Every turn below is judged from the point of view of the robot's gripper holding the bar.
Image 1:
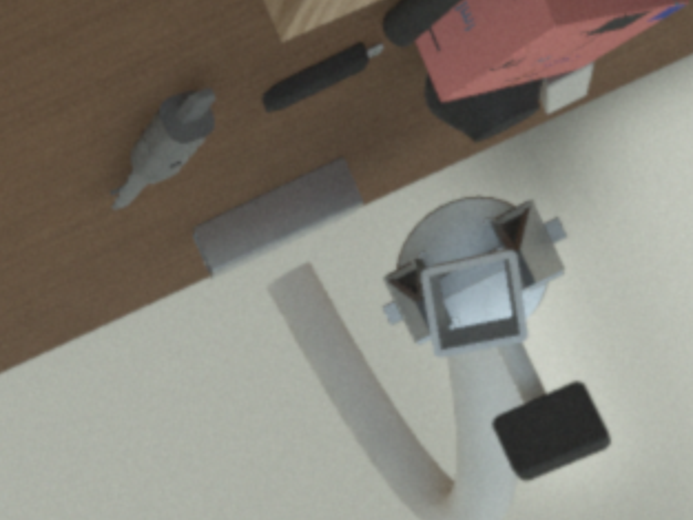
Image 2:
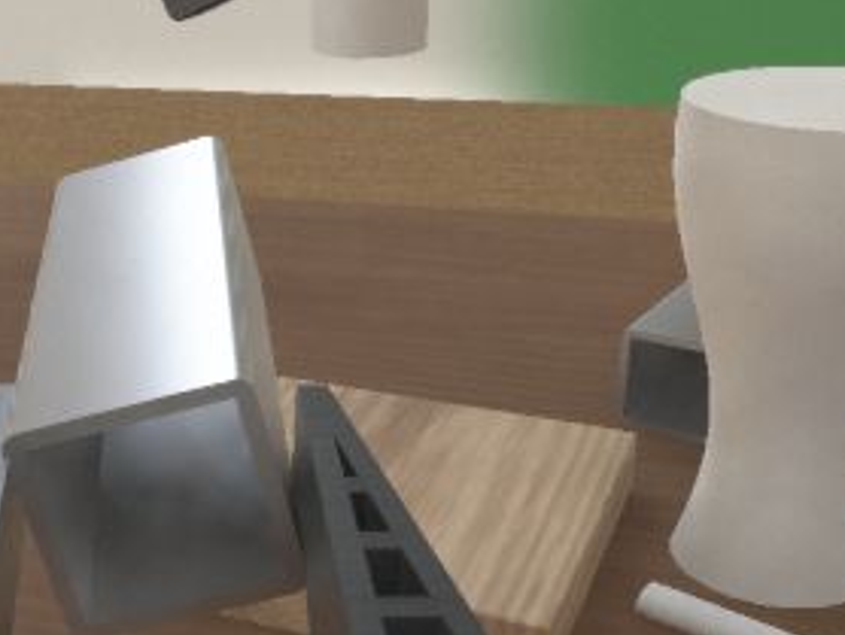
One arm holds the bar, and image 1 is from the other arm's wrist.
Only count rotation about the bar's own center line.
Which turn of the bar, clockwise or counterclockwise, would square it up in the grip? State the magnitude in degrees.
Clockwise, 16°
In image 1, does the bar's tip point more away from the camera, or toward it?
Toward
